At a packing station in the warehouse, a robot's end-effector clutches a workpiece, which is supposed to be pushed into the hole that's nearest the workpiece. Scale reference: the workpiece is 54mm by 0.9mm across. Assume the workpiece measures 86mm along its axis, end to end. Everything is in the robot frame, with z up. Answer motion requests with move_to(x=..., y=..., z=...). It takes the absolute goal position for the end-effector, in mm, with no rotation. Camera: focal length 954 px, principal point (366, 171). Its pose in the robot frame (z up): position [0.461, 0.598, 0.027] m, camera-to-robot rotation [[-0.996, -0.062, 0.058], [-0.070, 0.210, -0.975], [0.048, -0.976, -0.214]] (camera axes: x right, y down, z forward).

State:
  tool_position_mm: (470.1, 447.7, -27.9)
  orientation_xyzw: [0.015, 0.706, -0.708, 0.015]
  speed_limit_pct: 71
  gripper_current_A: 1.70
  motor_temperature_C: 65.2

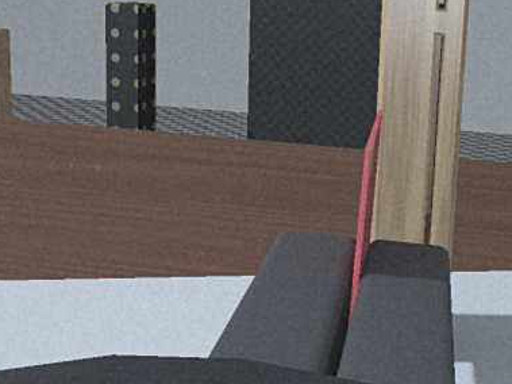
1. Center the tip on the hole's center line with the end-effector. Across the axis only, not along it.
move_to(x=456.3, y=447.7, z=-12.2)

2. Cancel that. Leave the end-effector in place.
move_to(x=470.1, y=447.7, z=-27.9)
